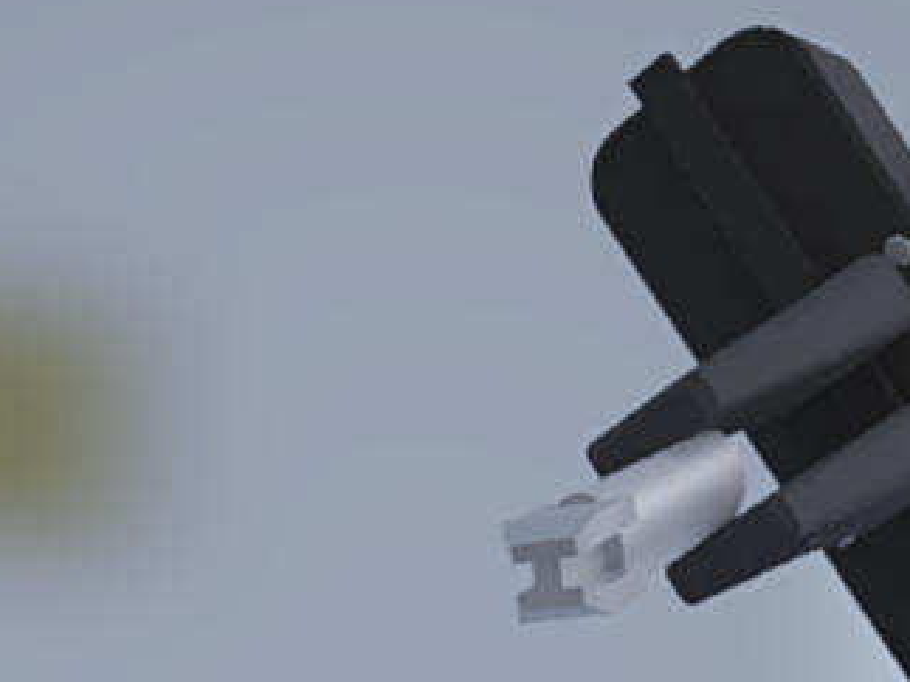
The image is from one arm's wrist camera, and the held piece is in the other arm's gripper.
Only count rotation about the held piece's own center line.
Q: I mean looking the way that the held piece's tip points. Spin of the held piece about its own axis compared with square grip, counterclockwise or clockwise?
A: counterclockwise
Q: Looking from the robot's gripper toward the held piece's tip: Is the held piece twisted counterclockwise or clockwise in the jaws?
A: counterclockwise
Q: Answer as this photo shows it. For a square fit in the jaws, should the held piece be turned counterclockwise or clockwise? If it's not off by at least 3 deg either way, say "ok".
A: counterclockwise
